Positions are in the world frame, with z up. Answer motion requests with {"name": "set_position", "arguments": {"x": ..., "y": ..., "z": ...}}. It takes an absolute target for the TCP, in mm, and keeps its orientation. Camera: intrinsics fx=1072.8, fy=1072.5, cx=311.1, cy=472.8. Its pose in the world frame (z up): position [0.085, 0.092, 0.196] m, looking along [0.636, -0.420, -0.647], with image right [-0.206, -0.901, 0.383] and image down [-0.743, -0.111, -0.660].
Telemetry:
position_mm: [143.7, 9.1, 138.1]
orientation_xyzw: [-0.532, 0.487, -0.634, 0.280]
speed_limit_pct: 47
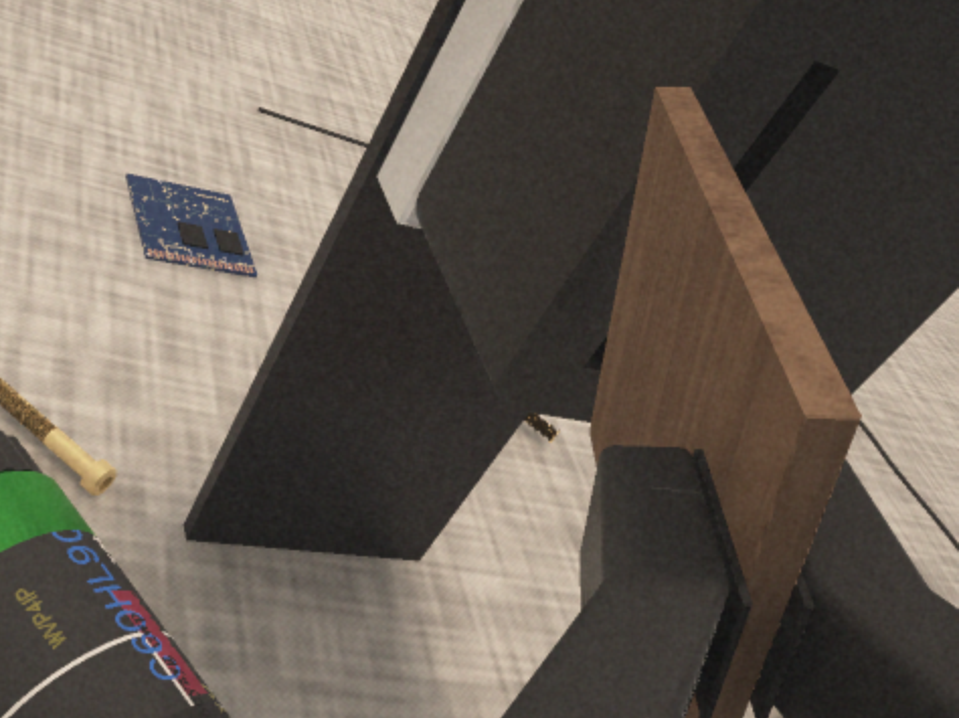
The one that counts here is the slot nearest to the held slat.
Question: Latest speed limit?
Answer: 47%
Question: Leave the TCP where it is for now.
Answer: {"name": "set_position", "arguments": {"x": 143.7, "y": 9.1, "z": 138.1}}
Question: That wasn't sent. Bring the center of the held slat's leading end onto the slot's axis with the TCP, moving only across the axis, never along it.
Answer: {"name": "set_position", "arguments": {"x": 143.7, "y": -2.8, "z": 143.2}}
